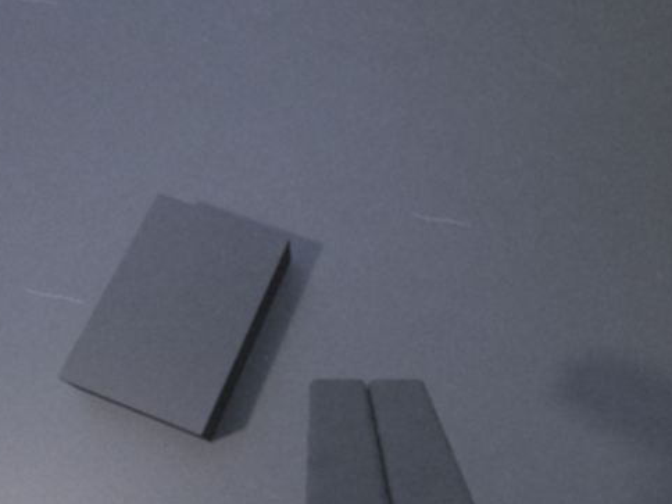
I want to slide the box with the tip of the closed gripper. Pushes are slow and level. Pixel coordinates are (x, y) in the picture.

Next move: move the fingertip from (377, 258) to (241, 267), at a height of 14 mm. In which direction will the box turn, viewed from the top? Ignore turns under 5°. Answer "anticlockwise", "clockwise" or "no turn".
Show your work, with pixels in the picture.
In the picture, it goes mostly left.
The center of mass is at (183, 313).
The push's line passes above the center of mass.
Pushing left, above the center of mass, turns it counterclockwise.
Answer: anticlockwise
